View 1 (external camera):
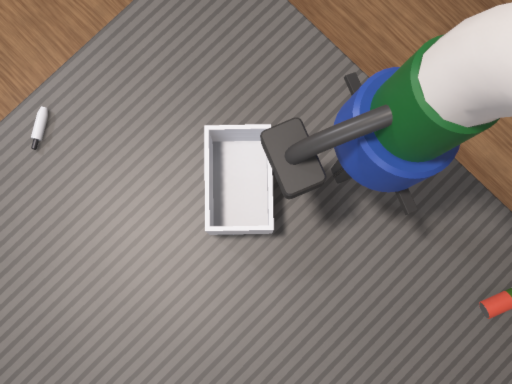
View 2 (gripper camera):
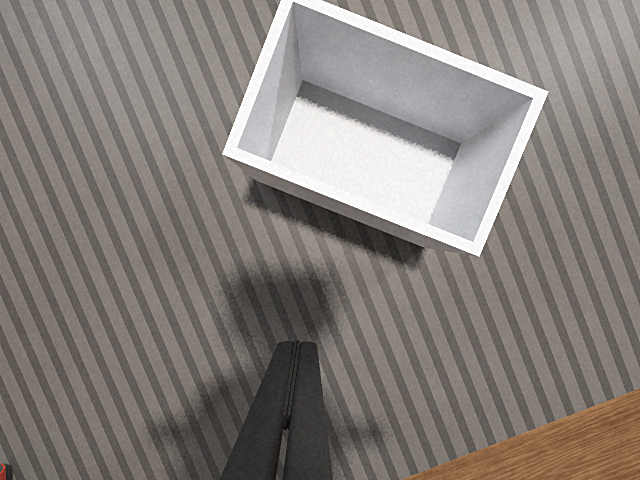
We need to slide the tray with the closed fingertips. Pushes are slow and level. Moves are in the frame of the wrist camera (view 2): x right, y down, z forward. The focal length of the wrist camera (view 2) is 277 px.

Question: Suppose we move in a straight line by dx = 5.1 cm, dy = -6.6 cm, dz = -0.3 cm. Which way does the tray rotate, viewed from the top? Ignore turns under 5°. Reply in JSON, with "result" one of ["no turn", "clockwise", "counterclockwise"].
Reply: {"result": "counterclockwise"}

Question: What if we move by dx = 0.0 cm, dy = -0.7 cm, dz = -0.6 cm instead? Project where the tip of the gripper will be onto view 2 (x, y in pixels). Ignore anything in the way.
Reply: (296, 333)

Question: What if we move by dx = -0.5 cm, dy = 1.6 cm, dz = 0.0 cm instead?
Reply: (286, 385)
